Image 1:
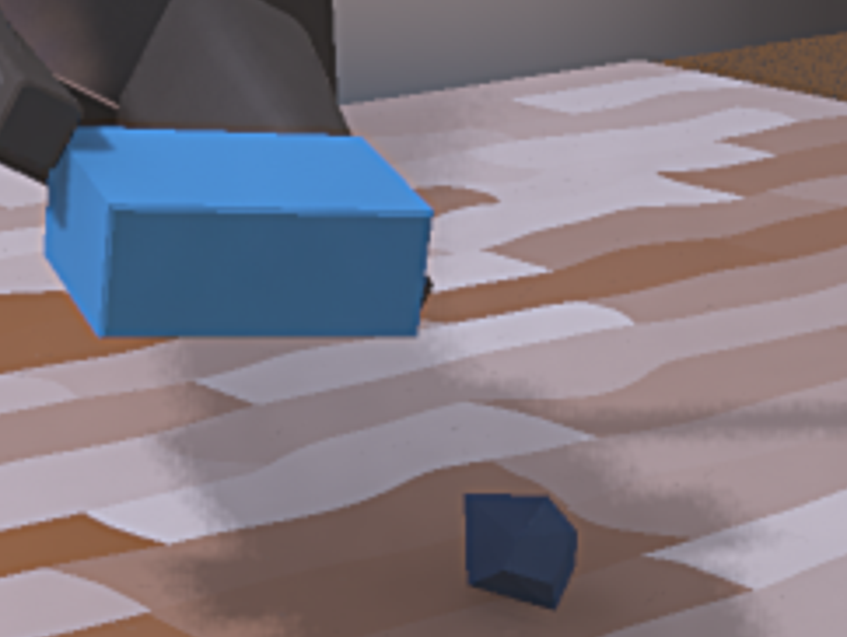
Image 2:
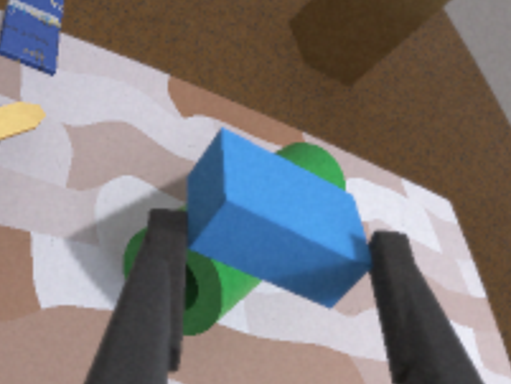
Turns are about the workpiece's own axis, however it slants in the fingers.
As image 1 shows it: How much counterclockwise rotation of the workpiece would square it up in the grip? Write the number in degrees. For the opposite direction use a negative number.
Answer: -24

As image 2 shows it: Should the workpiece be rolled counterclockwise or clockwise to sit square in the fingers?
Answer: Counterclockwise

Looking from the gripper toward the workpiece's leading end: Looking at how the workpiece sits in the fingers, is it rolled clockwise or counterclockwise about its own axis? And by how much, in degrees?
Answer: Clockwise, 24°

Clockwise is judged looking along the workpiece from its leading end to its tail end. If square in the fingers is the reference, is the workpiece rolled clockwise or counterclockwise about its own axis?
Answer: Counterclockwise
